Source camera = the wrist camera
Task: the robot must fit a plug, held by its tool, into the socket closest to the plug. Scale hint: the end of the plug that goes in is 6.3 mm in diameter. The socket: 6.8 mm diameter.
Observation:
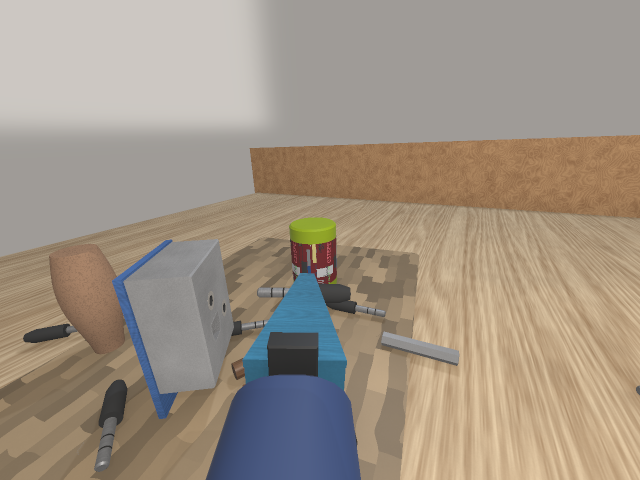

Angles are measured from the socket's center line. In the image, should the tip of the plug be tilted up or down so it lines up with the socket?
down
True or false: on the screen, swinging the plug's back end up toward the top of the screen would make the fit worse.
False
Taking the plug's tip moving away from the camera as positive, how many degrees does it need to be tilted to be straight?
-3°
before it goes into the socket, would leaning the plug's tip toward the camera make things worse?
no
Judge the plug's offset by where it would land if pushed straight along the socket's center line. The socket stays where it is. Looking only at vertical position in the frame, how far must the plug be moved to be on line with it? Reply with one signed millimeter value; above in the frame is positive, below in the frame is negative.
-3 mm
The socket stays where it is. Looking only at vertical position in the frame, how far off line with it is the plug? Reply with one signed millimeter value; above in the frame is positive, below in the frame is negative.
+3 mm
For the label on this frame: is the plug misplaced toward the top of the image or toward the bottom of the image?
Top
